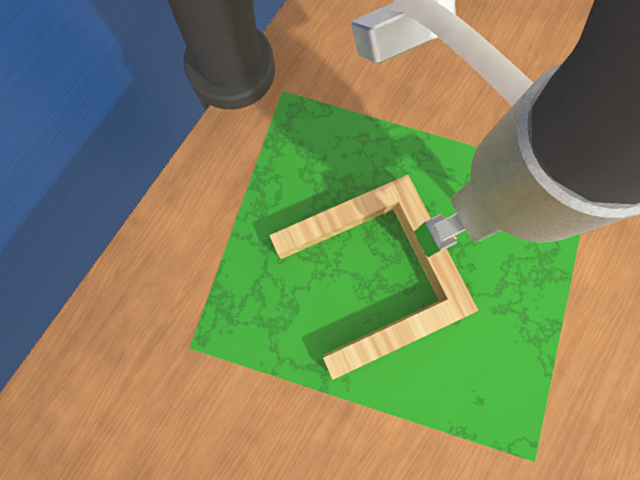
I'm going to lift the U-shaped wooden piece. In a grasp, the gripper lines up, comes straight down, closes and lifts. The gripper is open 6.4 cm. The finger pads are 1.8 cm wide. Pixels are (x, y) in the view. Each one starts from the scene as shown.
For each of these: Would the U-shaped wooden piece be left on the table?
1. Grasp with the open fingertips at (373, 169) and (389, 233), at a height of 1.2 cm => No
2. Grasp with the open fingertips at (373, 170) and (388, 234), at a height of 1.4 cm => No
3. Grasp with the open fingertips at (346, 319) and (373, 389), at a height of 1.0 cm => No
